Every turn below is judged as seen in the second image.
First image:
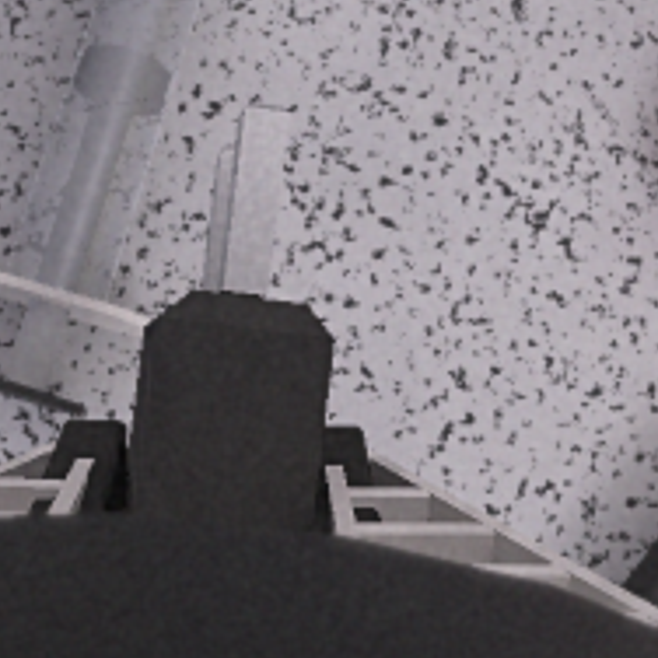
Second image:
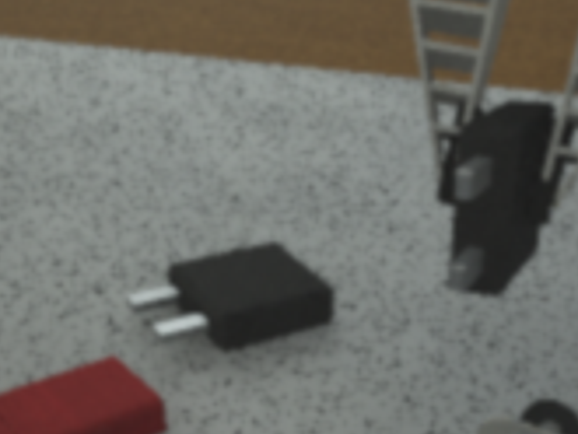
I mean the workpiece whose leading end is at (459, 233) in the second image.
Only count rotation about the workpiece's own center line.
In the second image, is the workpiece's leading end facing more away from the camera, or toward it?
Toward
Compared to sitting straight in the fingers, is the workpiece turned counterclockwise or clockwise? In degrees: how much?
Counterclockwise, 7 deg
